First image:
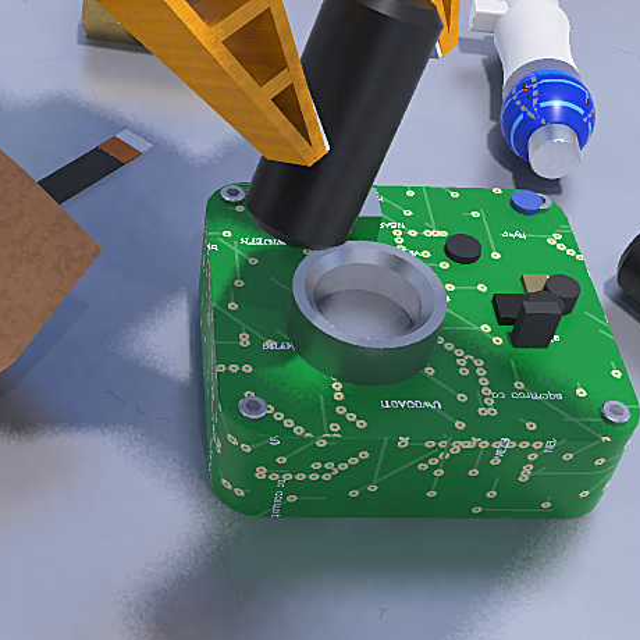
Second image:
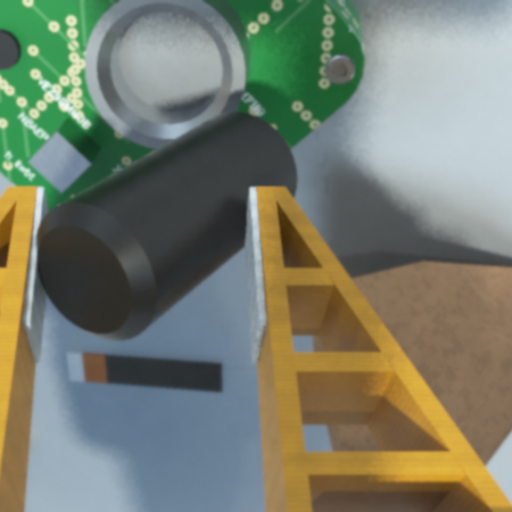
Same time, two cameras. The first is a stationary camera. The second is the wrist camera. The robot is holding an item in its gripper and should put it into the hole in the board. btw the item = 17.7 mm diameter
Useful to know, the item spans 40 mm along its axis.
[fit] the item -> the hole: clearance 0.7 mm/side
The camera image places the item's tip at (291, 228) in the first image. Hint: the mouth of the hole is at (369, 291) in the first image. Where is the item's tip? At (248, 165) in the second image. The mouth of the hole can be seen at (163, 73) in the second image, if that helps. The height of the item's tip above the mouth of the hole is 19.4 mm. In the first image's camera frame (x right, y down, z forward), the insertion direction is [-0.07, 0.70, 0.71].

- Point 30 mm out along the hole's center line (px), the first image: (401, 154)
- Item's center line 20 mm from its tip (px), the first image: (340, 114)
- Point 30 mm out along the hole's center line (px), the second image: (124, 139)
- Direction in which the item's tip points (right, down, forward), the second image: [0.55, -0.42, 0.72]
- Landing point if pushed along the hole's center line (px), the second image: (259, 120)
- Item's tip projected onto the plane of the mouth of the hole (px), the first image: (278, 314)

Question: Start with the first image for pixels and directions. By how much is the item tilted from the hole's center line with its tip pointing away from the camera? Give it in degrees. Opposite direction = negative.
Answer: -20

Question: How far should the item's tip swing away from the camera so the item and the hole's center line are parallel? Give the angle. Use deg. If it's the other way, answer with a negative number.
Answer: 20

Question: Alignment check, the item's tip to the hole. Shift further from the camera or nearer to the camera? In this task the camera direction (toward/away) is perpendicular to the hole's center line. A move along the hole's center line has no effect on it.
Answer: Further

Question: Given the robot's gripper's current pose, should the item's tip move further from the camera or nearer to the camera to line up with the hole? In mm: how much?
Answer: 10.0 mm further

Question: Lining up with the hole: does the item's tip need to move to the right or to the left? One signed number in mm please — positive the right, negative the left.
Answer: 14.7

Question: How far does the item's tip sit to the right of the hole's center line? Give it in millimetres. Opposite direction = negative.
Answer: -14.7

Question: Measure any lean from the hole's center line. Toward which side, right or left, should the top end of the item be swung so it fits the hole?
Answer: left

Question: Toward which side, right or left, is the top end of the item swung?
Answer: right
